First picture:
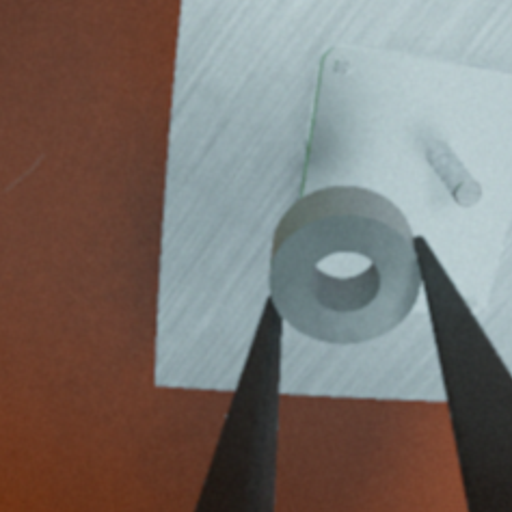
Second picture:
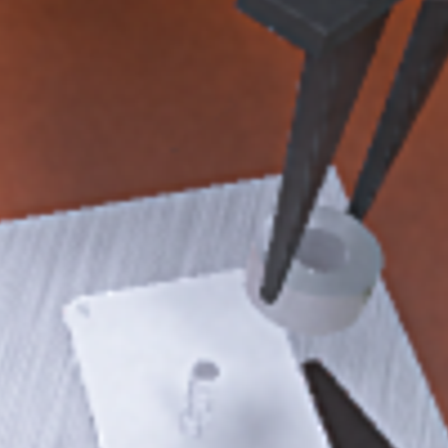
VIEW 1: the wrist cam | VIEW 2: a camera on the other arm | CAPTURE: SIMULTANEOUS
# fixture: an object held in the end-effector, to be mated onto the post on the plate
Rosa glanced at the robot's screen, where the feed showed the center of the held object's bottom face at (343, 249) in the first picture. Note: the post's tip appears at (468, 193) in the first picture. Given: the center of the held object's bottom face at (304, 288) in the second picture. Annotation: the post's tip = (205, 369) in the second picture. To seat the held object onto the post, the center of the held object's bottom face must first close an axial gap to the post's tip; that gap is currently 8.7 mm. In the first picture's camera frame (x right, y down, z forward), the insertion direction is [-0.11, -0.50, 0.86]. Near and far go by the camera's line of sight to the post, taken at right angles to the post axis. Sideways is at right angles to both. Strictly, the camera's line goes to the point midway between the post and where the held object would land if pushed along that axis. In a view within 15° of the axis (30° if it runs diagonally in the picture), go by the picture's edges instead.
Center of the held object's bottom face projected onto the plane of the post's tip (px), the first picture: (338, 232)
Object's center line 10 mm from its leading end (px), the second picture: (315, 261)
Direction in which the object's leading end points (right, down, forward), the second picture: [-0.09, 0.54, 0.83]
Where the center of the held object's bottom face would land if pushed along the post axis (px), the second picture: (298, 308)
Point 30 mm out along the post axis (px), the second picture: (221, 298)

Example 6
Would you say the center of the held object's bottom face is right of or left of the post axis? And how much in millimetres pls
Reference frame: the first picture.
Left, 31 mm

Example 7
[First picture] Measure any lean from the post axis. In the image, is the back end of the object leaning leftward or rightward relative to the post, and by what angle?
Leftward, 7°
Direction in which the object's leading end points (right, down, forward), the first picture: [0.00, -0.55, 0.83]
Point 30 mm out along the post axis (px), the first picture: (510, 251)

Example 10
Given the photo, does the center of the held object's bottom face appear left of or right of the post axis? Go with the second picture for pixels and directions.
Right

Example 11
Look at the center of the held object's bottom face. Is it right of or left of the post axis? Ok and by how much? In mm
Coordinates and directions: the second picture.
Right, 19 mm
